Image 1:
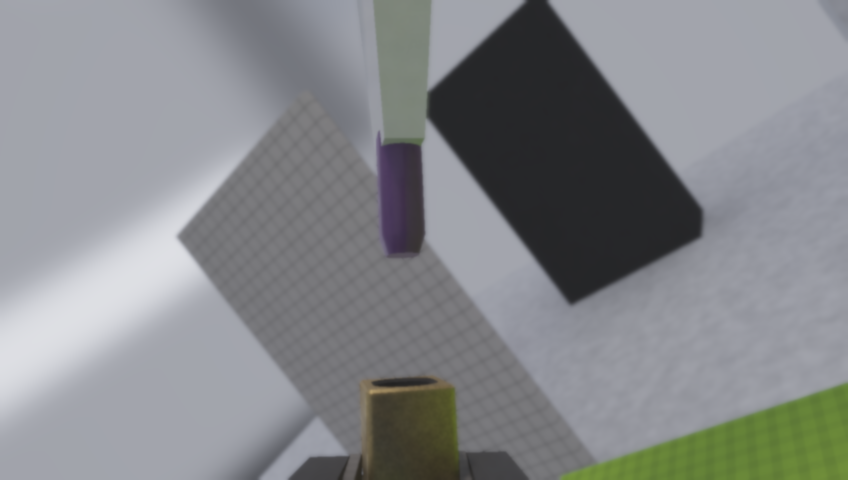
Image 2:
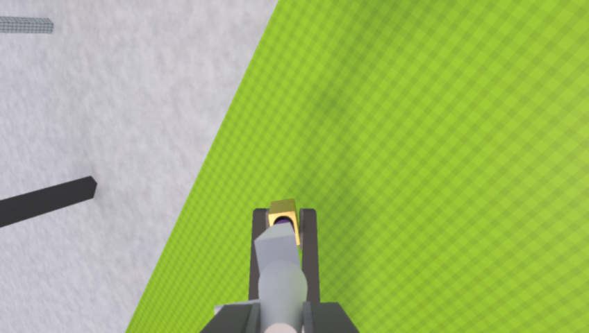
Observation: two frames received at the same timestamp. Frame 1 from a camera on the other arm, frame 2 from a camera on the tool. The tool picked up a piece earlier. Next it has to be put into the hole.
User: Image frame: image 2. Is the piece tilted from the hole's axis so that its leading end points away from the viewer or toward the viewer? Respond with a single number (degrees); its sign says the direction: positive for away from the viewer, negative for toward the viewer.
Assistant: +0.1
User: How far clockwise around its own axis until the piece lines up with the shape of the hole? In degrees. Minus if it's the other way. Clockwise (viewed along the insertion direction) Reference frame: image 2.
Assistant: 0.0
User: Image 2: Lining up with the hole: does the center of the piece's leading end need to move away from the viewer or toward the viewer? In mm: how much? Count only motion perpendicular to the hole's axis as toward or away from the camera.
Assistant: 5.3 mm away
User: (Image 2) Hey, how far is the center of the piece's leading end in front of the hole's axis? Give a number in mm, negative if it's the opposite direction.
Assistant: +5.3
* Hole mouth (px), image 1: [403, 381]
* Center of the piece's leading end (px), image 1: [402, 255]
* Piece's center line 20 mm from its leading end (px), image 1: [398, 143]
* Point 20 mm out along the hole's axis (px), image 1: [398, 256]
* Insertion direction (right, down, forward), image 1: [0.05, 0.99, -0.14]
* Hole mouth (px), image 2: [284, 229]
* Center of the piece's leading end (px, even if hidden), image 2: [284, 231]
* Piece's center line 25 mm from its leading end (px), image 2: [284, 251]
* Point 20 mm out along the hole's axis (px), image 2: [283, 243]
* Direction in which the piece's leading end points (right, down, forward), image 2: [-0.01, -0.12, 0.99]
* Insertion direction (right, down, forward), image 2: [-0.01, -0.12, 0.99]
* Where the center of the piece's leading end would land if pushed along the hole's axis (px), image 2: [285, 219]
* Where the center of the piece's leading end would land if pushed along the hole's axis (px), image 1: [408, 378]
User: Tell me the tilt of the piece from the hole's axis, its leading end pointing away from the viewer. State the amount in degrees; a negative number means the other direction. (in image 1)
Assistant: -0.1
